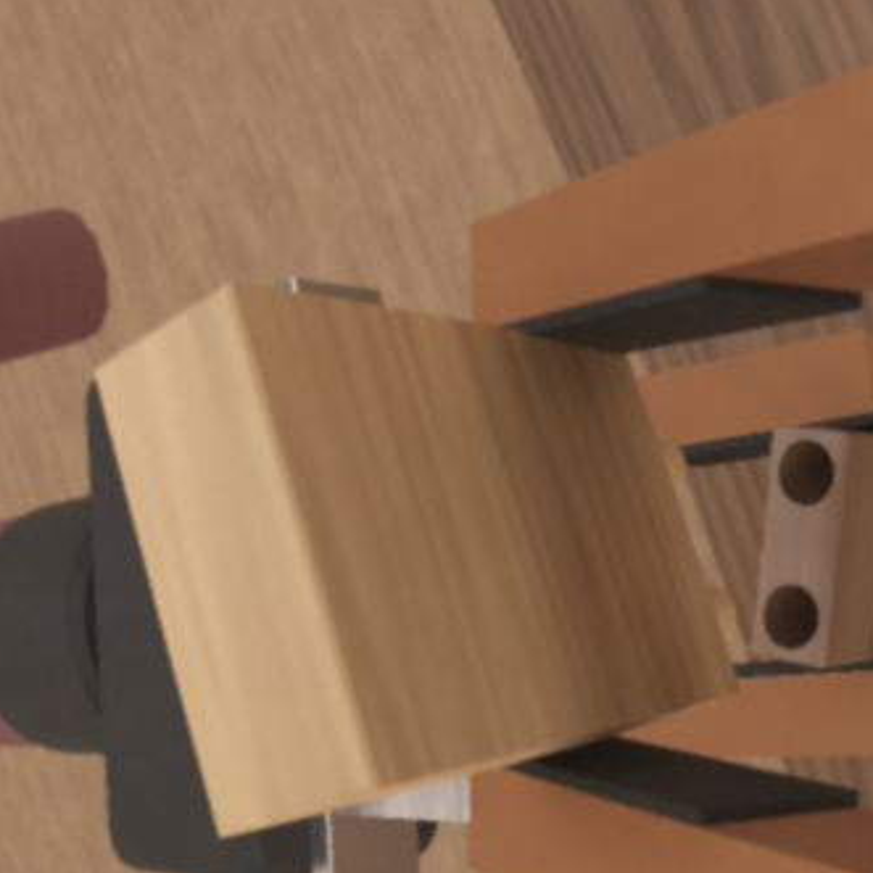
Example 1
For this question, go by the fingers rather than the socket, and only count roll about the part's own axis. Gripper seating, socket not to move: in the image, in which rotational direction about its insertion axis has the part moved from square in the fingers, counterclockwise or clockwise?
Counterclockwise

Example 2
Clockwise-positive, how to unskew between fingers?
+20°

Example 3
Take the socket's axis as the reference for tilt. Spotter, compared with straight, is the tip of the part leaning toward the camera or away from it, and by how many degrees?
Away from the camera, 10°

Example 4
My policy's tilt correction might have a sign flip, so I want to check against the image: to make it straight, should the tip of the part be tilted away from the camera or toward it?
The tip should be tilted toward the camera.

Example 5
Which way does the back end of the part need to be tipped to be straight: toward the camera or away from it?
The back end needs to be tipped away from the camera.

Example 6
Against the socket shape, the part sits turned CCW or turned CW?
CCW

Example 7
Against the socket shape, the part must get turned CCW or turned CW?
CW

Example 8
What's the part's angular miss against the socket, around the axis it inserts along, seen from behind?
27 degrees counterclockwise

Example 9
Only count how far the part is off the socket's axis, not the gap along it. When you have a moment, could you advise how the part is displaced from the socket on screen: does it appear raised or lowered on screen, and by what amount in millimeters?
Raised, 0.7 mm

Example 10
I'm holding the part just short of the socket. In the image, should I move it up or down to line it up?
down

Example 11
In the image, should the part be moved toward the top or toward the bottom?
Bottom

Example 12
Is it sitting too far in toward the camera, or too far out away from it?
Too far out away from it
